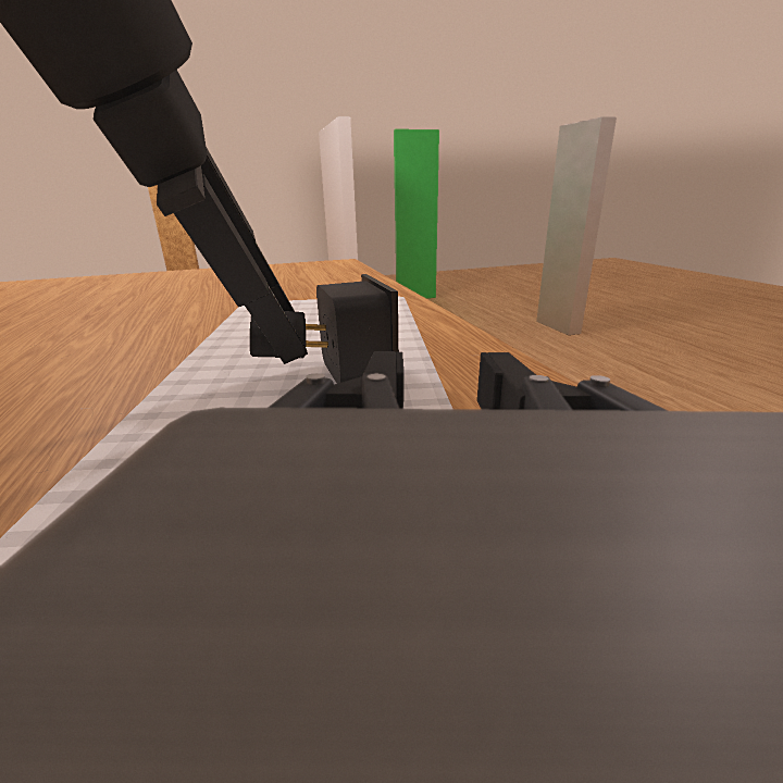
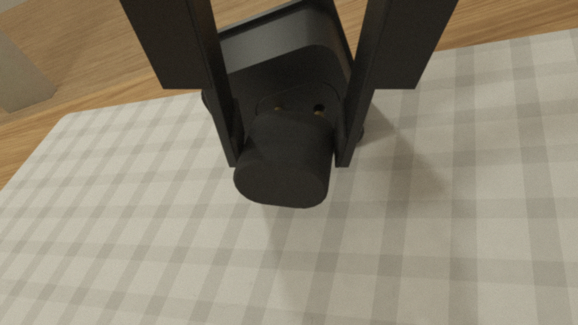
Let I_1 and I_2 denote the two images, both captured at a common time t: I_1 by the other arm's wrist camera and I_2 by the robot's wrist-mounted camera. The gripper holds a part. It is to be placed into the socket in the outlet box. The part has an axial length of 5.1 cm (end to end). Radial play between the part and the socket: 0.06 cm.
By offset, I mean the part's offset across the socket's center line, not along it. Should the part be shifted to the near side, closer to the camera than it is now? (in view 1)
No
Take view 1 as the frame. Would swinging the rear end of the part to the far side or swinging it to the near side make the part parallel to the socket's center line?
Near side
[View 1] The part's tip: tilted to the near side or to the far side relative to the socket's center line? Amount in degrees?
Near side, 4.0°
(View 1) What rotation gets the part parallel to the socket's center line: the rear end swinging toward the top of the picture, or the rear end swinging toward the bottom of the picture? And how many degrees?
Down, 9.5°
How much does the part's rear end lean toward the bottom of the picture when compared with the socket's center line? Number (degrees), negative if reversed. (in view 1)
-9.5
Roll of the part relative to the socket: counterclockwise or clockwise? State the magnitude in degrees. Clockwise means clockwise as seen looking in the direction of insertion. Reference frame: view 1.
Clockwise, 22.1°
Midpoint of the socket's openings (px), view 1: (330, 339)
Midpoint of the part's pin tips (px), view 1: (327, 336)
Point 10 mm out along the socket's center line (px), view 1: (316, 341)
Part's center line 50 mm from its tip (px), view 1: (252, 332)
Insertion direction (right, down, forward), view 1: [0.94, -0.16, 0.30]
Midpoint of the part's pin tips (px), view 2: (298, 112)
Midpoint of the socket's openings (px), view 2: (300, 114)
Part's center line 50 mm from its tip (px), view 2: (279, 185)
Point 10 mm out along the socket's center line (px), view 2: (301, 128)
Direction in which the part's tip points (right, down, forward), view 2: [0.16, -0.64, 0.75]
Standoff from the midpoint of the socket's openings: 2 mm
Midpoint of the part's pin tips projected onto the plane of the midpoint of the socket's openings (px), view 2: (298, 109)
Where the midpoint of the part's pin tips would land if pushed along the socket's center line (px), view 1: (329, 335)
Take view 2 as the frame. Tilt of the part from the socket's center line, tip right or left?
Right
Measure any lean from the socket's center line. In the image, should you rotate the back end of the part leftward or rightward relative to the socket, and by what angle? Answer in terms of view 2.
Rightward, 8.9°
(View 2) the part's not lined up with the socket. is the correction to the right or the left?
to the right
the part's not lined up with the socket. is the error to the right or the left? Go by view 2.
to the left
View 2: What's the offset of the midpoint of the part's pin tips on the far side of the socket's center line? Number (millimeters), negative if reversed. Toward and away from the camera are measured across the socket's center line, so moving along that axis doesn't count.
-3
